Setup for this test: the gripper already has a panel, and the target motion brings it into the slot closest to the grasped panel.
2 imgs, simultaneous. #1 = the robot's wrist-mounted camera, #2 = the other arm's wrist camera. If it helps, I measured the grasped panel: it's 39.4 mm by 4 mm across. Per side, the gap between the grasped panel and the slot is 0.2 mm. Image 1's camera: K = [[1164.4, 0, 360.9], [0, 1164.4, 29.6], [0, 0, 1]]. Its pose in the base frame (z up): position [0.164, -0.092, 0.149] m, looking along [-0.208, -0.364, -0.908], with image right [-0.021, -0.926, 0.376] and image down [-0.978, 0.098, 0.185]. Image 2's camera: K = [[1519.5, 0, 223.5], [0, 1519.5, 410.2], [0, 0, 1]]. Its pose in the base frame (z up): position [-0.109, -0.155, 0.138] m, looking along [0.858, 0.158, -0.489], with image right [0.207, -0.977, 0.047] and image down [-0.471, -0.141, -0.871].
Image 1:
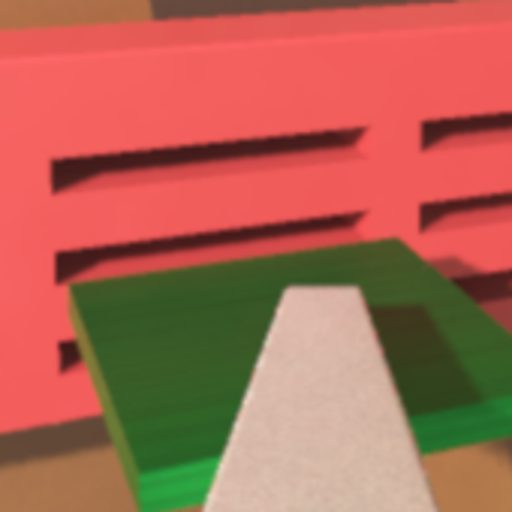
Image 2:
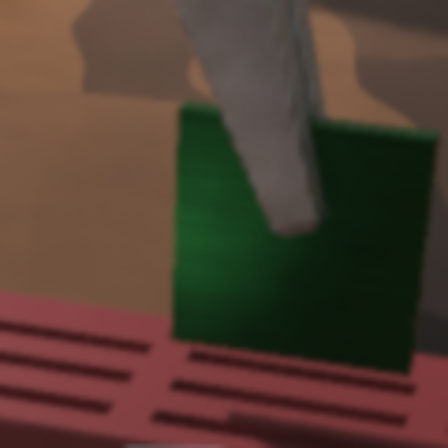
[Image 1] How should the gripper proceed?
It's lined up and straight, so push it straight in.
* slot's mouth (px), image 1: (220, 246)
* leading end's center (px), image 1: (241, 273)
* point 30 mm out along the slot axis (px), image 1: (300, 353)
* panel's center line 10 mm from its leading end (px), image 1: (267, 308)
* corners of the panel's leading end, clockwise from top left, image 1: (66, 282), (397, 235), (396, 266), (68, 316)
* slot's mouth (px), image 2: (287, 402)
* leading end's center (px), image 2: (290, 354)
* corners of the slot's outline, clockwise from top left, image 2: (174, 378), (408, 415), (405, 428), (167, 390)
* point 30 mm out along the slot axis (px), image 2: (300, 234)
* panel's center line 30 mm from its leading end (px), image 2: (303, 179)
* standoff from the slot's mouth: 9 mm
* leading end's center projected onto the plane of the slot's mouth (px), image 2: (287, 402)
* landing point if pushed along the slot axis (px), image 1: (220, 246)
